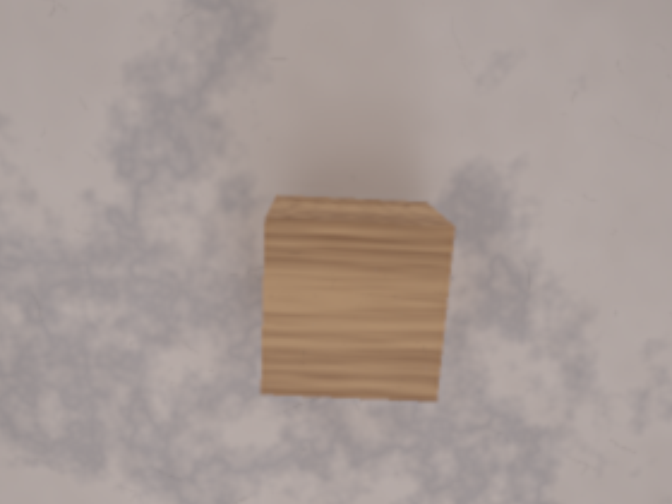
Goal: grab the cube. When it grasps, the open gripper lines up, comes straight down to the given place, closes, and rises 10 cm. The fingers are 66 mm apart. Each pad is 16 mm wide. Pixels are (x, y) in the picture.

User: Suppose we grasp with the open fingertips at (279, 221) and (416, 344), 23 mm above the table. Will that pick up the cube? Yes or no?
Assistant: No
